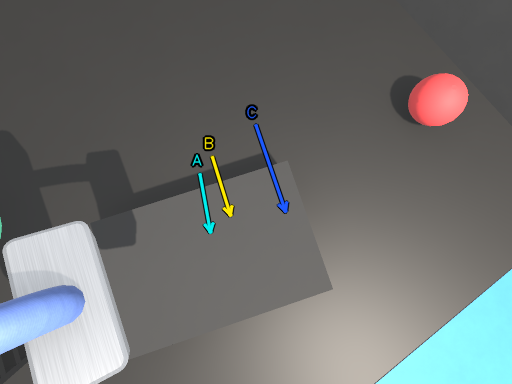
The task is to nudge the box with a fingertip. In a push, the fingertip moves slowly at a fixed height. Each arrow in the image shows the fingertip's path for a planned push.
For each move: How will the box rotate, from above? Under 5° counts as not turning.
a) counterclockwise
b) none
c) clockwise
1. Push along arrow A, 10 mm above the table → b
